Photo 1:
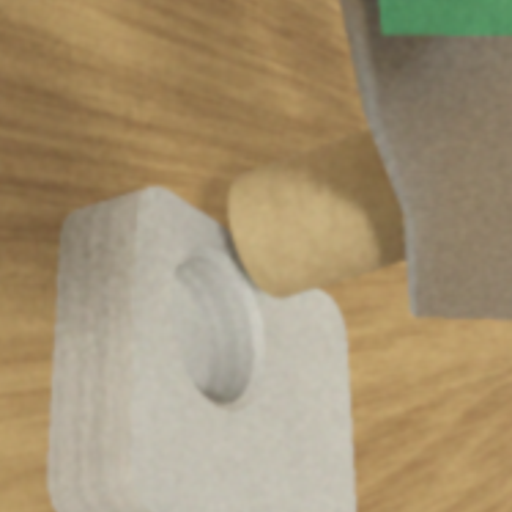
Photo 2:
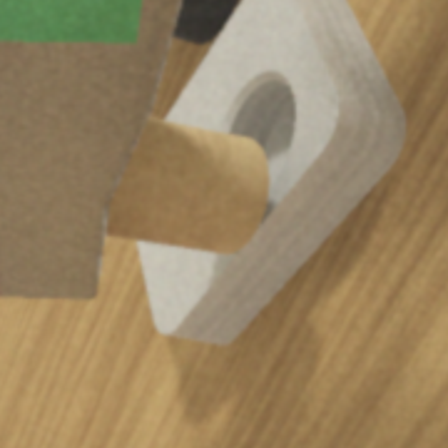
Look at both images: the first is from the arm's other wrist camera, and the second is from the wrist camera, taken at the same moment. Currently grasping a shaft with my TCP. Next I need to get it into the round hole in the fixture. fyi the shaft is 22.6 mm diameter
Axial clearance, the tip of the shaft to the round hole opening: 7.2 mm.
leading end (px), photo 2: (233, 196)
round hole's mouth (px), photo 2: (252, 139)
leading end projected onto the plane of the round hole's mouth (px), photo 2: (265, 204)
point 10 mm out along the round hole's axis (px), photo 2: (209, 127)
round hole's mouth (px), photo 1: (221, 328)
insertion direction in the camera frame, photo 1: [-0.91, 0.22, 0.35]
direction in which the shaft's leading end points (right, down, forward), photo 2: [0.93, 0.13, 0.35]
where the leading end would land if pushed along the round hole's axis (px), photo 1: (228, 245)
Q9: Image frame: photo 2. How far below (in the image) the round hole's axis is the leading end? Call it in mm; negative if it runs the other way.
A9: 12
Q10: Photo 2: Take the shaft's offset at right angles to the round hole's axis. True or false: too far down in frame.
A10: True
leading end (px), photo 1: (263, 236)
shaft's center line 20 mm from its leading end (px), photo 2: (141, 179)
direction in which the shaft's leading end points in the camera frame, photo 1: [-0.91, 0.27, 0.31]
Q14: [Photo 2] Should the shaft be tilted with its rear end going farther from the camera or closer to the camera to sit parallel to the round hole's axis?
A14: farther
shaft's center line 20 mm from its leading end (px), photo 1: (367, 201)
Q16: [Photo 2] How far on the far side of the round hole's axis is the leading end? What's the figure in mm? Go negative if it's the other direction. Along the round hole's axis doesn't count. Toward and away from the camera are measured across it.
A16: -11
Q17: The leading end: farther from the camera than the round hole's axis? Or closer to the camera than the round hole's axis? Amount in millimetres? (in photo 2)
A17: closer, 11 mm
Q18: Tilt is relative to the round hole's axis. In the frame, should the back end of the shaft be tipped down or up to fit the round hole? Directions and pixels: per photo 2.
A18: up
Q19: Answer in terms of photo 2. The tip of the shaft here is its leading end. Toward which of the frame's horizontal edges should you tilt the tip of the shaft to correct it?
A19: Toward the bottom edge
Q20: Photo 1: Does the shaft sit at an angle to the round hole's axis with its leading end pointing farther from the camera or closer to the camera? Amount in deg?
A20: closer, 2°
